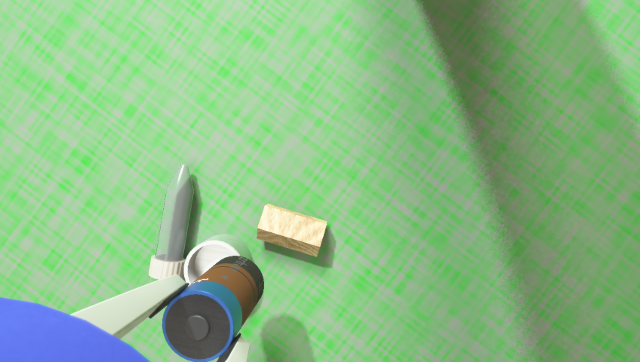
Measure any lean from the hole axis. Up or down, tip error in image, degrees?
Up 4°
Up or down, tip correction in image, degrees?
Down 4°
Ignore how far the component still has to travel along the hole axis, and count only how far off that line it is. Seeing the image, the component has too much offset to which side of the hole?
The right
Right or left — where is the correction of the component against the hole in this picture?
Left
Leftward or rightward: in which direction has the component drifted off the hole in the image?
Rightward
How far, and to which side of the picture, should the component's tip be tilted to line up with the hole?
4° to the left
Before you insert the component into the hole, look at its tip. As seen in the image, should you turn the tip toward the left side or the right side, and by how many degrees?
The left side, 4 degrees
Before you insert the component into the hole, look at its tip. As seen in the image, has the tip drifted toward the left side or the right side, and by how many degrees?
The right side, 4 degrees
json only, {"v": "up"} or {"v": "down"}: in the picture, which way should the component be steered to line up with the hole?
{"v": "down"}
